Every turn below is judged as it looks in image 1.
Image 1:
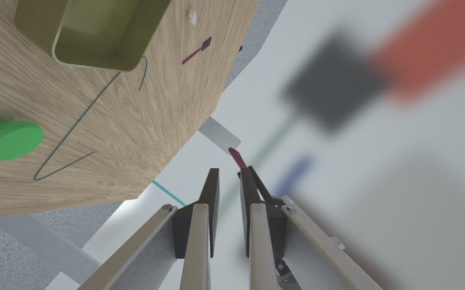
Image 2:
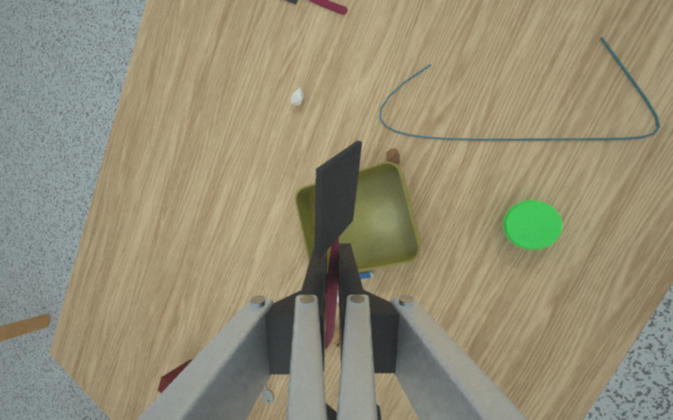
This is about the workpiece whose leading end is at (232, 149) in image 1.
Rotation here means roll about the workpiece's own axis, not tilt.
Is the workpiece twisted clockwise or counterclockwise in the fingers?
Counterclockwise
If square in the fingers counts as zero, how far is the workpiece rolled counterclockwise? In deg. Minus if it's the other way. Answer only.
30
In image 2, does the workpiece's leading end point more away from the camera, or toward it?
Away
